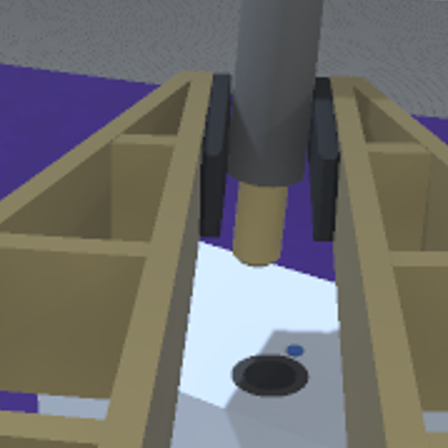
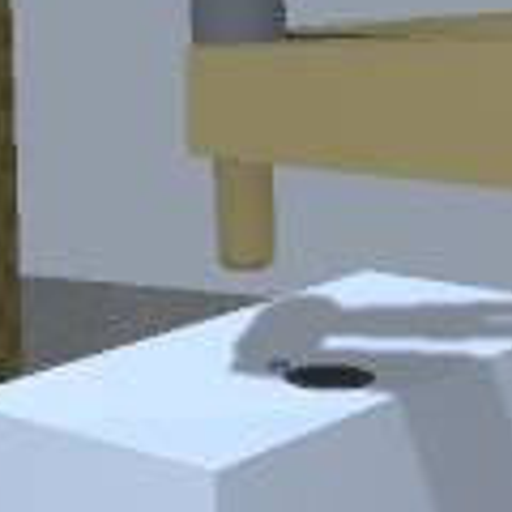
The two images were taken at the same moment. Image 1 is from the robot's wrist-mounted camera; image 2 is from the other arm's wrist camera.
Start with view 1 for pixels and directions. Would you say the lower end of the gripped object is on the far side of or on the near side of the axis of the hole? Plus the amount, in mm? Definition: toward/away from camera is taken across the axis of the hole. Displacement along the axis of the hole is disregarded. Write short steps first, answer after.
View 1: bottom at [255, 259], hole at [270, 375]
View 2: bottom at [247, 267], hole at [328, 377]
Let g be the gap along the axis, d the offset away from view 1's camera, and s the offset to the right in view 1
s ≈ -2.4 mm
In view 1 it looks 13.3 mm out along the axis: 0.82 g + 0.57 d + 0.01 s = 13.3
In view 2 it looks -7.6 mm across the axis (right is positive): -0.99 d + 0.1 s = -7.6
Solving: g = 11.1 mm, d = 7.4 mm
Answer: far side, 7.4 mm
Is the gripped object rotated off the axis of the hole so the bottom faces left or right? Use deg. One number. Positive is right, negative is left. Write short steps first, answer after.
Bottom at [255, 259]
20 mm back along its center line: [273, 95]
If it were straight, that would be at [262, 97]
The difference has a component of 10.5 px right
At about 9.26 px/mm, that's 10.5 / 9.26 = 1.1 mm
Its upper end leans asin(1.1 / 20) = 3° that way, so its bottom points left
Answer: -3
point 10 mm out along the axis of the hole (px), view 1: [274, 300]
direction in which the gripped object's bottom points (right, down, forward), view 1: [-0.07, 0.98, 0.20]
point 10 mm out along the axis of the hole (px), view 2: [328, 275]
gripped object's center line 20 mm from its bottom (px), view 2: [239, 54]
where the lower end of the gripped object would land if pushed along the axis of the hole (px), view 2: [248, 380]
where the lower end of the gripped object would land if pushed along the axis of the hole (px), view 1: [251, 339]
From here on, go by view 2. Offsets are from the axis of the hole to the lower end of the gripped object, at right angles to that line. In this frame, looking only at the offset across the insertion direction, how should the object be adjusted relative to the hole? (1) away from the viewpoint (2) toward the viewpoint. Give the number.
1
